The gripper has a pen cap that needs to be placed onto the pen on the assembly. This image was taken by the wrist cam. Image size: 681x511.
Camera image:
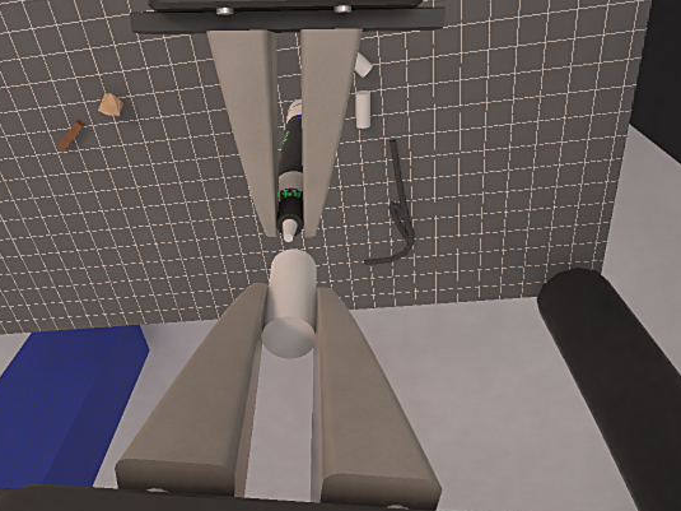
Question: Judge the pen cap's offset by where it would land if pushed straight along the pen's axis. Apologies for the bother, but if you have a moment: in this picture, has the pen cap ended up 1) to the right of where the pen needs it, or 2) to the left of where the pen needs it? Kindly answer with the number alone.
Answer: 1
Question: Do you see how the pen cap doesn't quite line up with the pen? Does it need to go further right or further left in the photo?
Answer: It needs to go further left.
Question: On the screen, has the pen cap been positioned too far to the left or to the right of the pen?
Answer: It has been positioned too far to the right.
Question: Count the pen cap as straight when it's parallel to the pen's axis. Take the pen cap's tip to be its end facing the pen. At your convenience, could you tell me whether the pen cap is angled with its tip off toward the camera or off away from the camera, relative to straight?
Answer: Away
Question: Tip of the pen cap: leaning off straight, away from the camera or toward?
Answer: Away
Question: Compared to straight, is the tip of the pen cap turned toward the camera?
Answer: No
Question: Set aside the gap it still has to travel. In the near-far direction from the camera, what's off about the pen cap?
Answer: It's too near the camera.
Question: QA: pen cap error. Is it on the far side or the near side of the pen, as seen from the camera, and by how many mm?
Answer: Near side, 4.0 mm
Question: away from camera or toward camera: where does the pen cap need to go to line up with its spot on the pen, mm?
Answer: away from camera, 4.0 mm
